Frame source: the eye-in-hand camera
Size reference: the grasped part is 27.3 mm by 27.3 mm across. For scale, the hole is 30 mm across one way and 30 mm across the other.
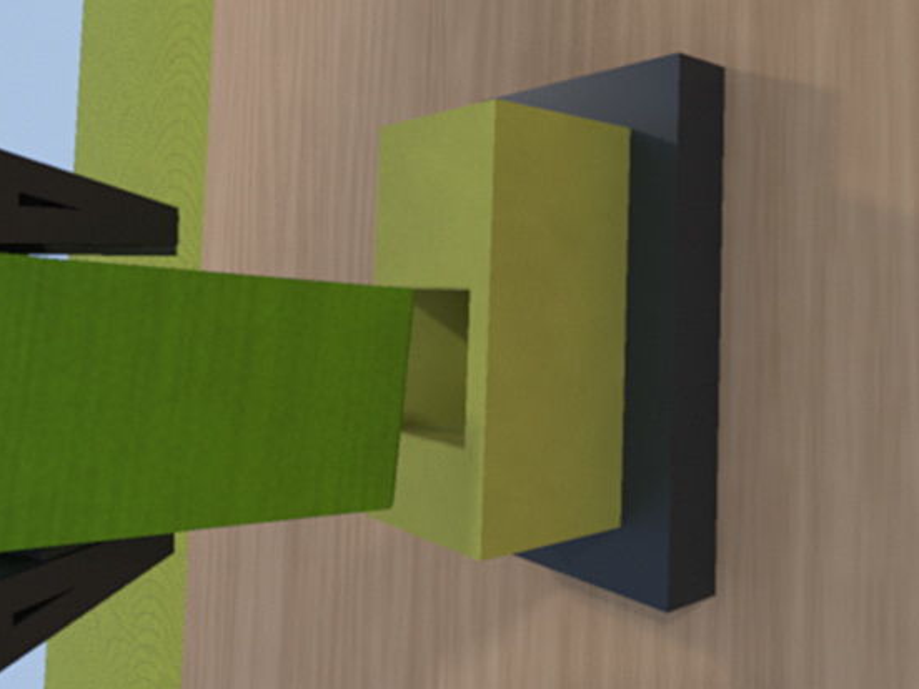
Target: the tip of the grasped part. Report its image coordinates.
(359, 384)
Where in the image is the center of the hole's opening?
(424, 362)
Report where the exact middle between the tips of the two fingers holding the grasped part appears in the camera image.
(144, 378)
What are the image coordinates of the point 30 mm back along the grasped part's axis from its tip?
(102, 385)
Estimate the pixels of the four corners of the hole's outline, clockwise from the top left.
(389, 287), (468, 289), (463, 448), (384, 428)
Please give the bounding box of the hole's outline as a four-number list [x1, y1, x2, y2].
[384, 287, 468, 448]
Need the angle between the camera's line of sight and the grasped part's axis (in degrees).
65°
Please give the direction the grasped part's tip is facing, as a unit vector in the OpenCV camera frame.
[0.72, 0.11, 0.69]
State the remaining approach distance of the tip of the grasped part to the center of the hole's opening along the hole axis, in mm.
35.7 mm
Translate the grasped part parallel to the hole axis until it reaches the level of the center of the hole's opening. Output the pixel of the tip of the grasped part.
(561, 372)
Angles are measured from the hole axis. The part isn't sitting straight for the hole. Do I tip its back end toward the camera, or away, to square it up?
Toward
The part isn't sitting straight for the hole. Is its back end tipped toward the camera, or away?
Away
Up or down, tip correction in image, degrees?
Up 3°
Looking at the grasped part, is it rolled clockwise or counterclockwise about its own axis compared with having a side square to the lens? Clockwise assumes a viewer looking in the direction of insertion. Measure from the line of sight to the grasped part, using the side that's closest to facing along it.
clockwise
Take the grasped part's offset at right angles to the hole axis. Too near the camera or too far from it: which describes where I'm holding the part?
Too near the camera.
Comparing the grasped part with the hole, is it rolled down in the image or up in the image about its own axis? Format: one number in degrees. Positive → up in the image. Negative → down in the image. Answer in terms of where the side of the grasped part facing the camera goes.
-2
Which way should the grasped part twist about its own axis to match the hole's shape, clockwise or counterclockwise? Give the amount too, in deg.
counterclockwise, 2°
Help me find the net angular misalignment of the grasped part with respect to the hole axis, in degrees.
4°
